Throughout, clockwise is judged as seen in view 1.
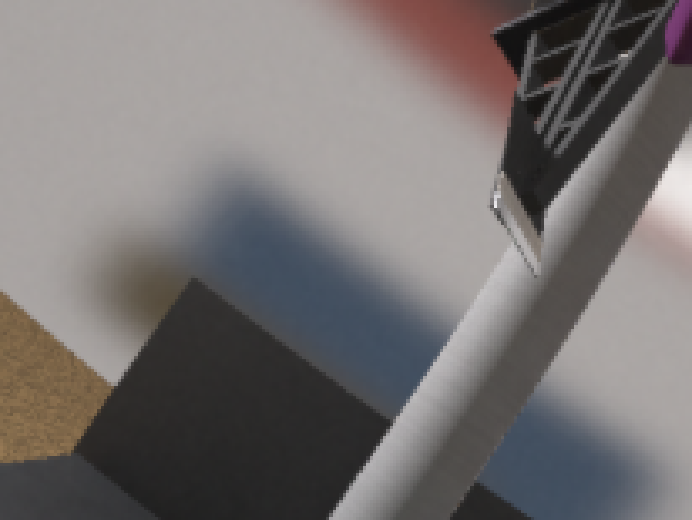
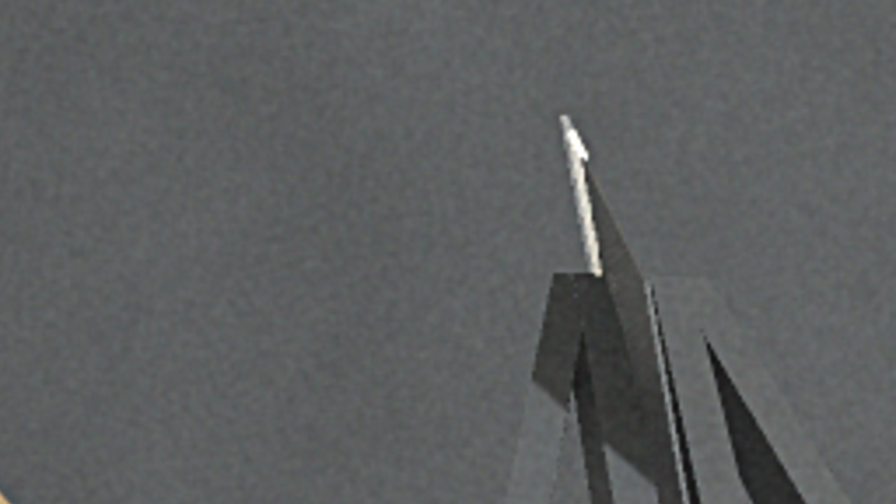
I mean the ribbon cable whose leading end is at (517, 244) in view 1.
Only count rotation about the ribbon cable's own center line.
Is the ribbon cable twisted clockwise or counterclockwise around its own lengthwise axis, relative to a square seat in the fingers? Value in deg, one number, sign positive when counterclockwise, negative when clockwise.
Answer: -14.6

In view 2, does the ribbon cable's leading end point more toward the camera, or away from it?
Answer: away
